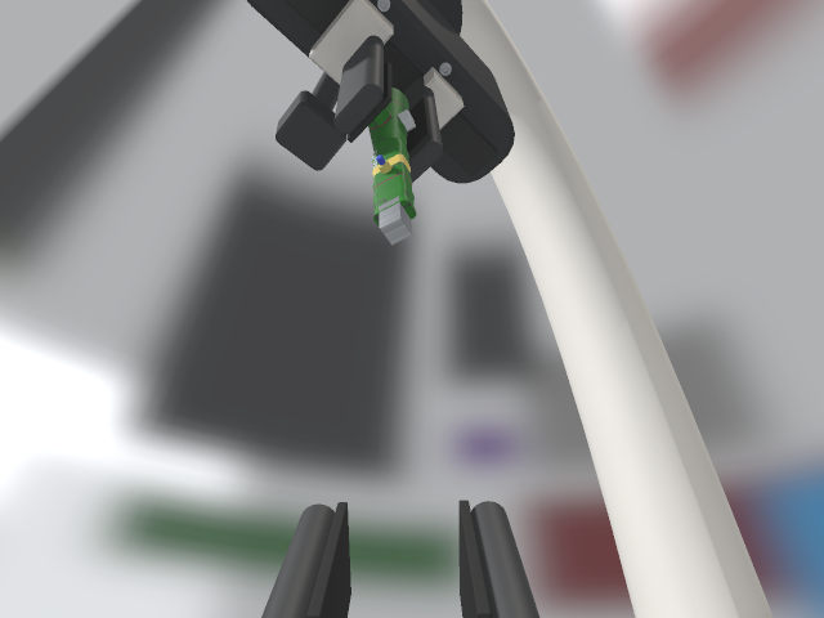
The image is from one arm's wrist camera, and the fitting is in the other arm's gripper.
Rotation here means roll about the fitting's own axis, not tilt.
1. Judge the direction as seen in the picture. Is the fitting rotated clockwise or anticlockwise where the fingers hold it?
clockwise
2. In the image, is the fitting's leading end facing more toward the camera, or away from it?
toward
